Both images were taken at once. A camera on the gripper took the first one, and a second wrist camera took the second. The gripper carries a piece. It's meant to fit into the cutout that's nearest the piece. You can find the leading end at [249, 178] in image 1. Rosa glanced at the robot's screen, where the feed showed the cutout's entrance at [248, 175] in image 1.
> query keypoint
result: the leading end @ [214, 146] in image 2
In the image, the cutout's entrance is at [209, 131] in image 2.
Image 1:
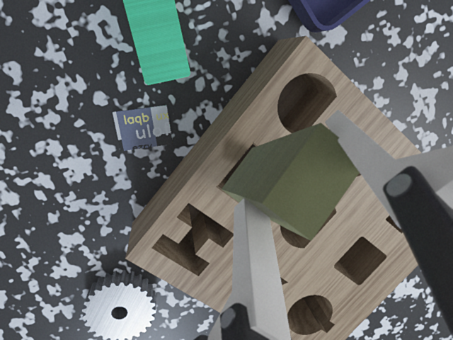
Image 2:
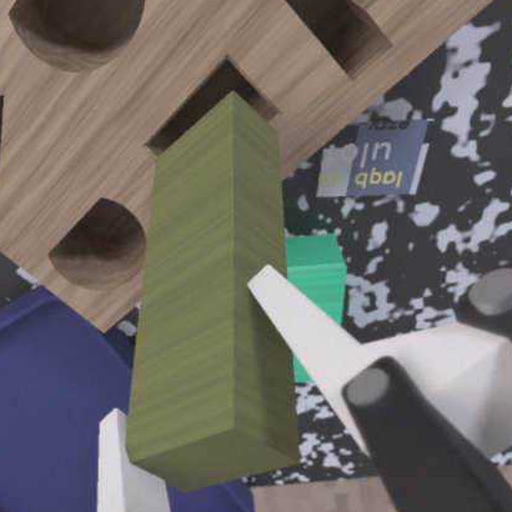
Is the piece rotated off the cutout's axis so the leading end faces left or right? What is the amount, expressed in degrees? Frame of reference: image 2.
Right, 1 deg
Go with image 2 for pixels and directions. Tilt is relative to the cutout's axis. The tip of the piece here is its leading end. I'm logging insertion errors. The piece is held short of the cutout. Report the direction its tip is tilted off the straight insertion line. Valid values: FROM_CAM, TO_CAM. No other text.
TO_CAM
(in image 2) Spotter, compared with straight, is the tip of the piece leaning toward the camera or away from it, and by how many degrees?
Toward the camera, 19°
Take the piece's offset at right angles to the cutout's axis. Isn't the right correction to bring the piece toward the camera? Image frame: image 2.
Yes
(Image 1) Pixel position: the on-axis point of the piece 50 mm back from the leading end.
[276, 179]
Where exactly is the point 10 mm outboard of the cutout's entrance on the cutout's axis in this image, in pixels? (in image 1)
[253, 182]
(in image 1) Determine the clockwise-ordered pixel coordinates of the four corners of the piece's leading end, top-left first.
[252, 148], [276, 167], [246, 208], [221, 189]
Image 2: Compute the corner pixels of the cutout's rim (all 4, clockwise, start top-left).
[227, 58], [278, 114], [194, 193], [145, 146]
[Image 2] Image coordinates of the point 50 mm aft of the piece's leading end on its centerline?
[210, 297]
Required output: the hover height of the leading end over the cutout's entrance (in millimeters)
7.6 mm
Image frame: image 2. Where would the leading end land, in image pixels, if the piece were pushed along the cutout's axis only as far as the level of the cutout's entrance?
[214, 136]
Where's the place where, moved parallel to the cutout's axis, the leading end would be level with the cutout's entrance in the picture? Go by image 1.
[246, 173]
